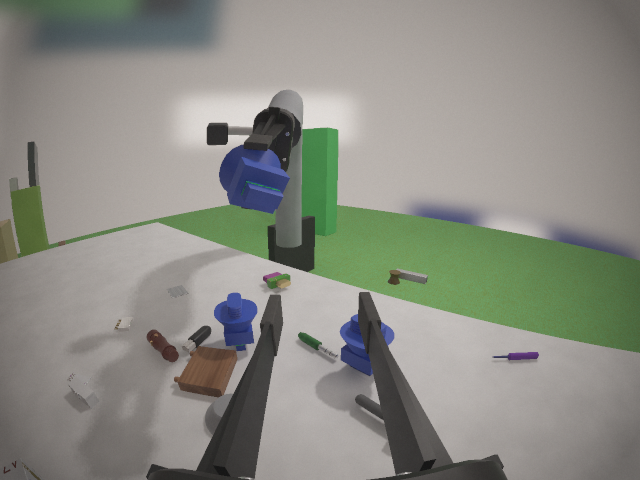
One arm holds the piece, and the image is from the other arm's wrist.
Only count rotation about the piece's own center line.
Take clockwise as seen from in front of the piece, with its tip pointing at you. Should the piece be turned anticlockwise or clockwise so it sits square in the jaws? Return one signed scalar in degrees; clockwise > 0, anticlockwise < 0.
-19
